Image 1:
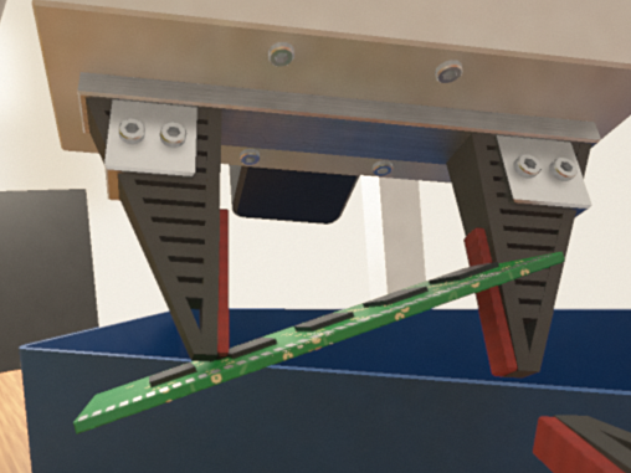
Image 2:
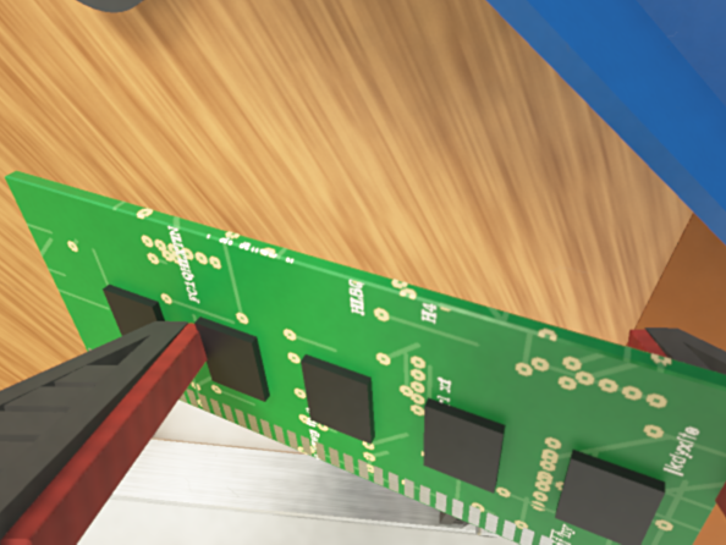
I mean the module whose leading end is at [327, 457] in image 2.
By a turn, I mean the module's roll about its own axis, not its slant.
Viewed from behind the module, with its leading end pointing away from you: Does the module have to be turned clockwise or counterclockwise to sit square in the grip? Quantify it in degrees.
22° counterclockwise
